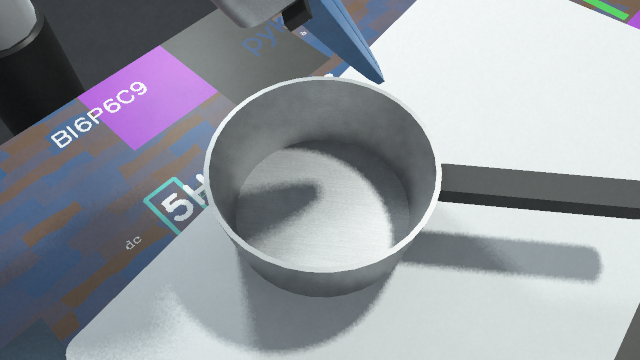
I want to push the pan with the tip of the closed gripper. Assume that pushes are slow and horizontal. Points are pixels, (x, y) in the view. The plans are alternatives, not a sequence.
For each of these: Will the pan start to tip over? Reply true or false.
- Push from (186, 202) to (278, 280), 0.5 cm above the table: false
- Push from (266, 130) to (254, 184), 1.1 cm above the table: false
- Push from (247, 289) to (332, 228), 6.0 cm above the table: false
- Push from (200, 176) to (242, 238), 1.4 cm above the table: false
